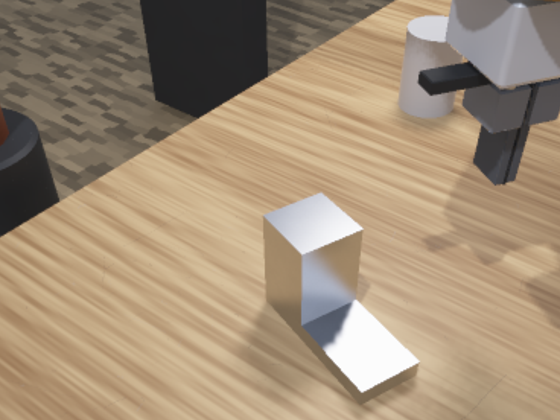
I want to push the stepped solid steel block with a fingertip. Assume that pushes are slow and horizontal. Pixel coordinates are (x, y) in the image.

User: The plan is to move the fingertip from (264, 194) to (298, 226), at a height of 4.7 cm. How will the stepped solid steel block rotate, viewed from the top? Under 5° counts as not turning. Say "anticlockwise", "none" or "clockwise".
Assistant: none
